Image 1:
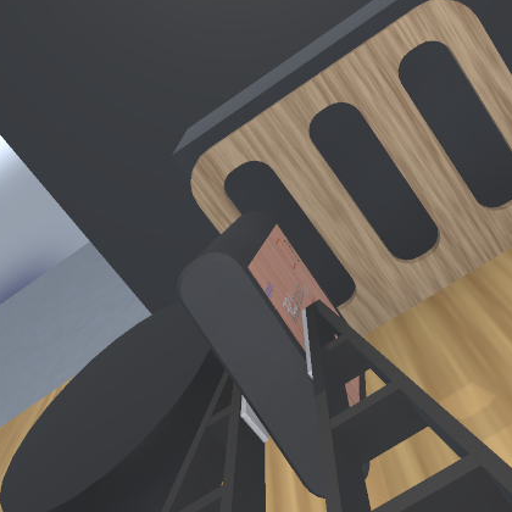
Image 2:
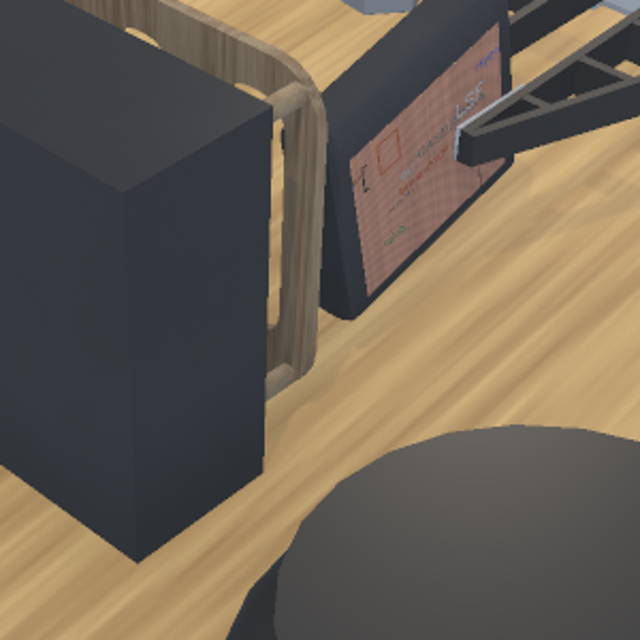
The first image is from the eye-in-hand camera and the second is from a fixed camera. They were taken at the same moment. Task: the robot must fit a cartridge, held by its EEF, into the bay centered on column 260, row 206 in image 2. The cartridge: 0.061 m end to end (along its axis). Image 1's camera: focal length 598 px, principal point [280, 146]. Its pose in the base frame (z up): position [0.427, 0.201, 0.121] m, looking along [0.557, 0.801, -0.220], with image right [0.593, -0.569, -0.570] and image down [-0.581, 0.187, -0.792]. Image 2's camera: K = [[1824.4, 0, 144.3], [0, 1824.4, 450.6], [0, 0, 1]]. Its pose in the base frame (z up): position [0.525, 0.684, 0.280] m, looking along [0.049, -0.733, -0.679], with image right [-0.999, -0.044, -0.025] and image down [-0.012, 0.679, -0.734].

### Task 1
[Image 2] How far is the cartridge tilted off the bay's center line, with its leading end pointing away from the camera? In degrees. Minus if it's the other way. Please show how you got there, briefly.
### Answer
Leading end at [317, 231]
50 mm back along its center line: [458, 97]
If it were straight, that would be at [459, 139]
The difference has a component of 25.8 px nearer to the camera
At about 3.07 px/mm, that's 25.8 / 3.07 = 8.4 mm
Its rear end leans asin(8.4 / 50) = 10° that way, so its leading end points further from the camera
=> +10
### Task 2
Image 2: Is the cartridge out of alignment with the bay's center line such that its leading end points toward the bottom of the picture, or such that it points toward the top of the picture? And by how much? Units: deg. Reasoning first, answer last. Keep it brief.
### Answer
Leading end at [317, 231]
50 mm back along its center line: [458, 97]
If it were straight, that would be at [459, 139]
The difference has a component of 36.8 px toward the top of the picture
At about 4.32 px/mm, that's 36.8 / 4.32 = 8.5 mm
Its rear end leans asin(8.5 / 50) = 10° that way, so its leading end points toward the bottom of the picture
=> down, 10°
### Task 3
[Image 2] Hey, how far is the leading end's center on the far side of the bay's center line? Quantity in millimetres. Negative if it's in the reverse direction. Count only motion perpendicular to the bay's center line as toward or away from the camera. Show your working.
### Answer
Image 2: leading end at [317, 231], bay at [260, 206]
Image 1: leading end at [297, 292], bay at [291, 240]
Let g be the gap along the axis, d the offset away from image 2's camera, and s the offset downward in image 2
s ≈ 11.1 mm
In image 2 it looks 7.9 mm out along the axis: 0.8 g - 0.61 d + 0.01 s = 7.9
In image 1 it looks 0.6 mm across the axis (right is positive): 0.96 d - 0.28 s = 0.6
Solving: g = 12.7 mm, d = 3.9 mm
=> +3.9
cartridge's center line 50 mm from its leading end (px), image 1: [277, 357]
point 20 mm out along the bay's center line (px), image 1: [293, 268]
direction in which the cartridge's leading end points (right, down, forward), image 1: [0.12, -0.06, 0.99]
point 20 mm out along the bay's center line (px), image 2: [322, 168]
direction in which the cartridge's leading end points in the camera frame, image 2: [-0.68, 0.65, -0.33]
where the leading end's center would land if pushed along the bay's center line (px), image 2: [278, 256]
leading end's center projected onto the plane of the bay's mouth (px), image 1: [295, 272]
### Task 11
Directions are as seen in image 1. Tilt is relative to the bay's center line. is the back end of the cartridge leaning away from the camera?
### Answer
no
